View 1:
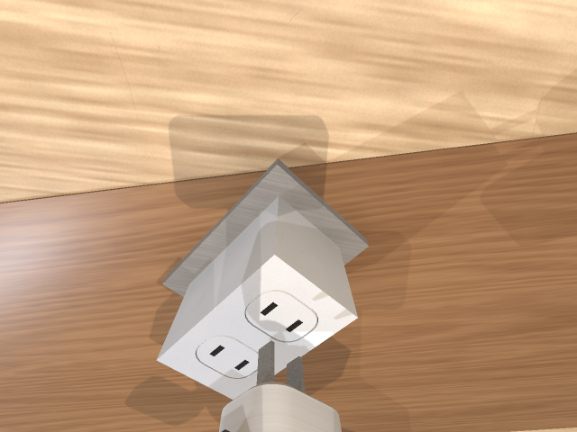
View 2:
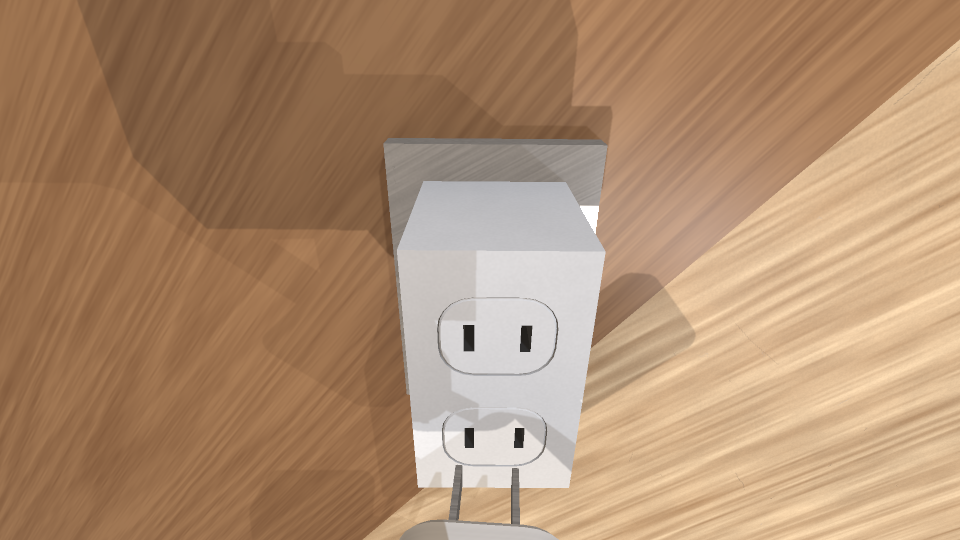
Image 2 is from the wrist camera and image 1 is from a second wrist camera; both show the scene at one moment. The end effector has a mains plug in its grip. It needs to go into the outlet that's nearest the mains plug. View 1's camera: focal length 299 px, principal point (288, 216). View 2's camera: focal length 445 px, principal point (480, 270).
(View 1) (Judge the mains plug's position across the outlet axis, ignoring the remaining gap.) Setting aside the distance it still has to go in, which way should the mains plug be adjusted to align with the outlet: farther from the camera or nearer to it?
Nearer
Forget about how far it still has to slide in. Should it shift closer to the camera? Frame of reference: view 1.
Yes
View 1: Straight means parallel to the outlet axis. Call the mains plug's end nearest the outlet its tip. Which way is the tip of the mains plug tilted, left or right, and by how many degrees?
Left, 2 degrees
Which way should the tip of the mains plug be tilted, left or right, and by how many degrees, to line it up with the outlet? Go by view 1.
Right, 2 degrees
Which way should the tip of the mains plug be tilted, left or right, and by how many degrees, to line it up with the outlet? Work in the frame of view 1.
Right, 2 degrees
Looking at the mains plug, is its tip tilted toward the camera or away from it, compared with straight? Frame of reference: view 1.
toward
